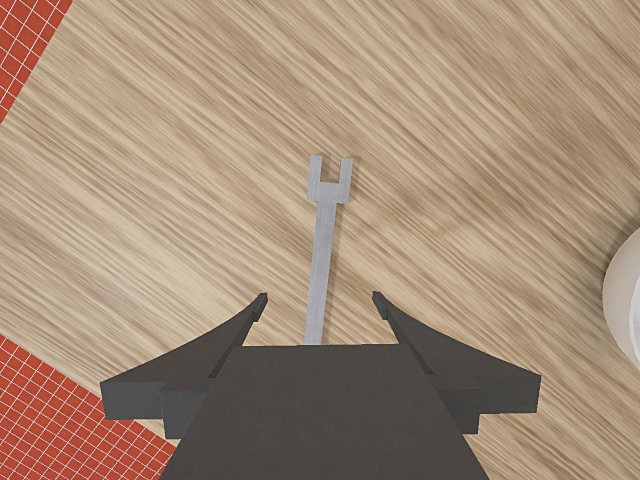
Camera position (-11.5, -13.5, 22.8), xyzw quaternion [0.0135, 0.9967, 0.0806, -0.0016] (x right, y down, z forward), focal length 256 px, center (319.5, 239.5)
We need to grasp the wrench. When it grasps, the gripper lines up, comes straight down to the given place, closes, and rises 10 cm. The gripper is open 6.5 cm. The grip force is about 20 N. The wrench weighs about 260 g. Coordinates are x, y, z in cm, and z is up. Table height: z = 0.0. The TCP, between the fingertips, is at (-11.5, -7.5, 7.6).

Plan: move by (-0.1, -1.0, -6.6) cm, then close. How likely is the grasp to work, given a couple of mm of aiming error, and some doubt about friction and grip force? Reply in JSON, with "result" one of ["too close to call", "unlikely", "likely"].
{"result": "too close to call"}
